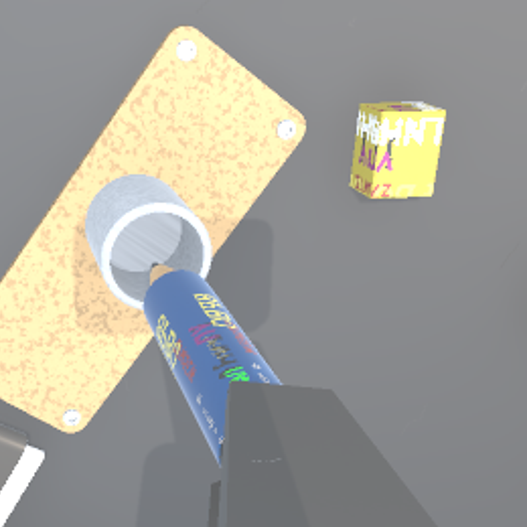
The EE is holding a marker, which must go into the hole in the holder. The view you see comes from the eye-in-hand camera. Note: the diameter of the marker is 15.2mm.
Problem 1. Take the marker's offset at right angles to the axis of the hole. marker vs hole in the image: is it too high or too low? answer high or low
low
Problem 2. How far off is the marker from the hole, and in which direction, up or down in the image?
1 mm down
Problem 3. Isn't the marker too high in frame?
No
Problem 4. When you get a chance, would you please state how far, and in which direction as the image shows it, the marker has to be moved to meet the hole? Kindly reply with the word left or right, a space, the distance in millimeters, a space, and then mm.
right 1 mm
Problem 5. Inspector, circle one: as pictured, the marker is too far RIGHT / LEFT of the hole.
Left
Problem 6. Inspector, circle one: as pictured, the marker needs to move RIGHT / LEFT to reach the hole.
Right
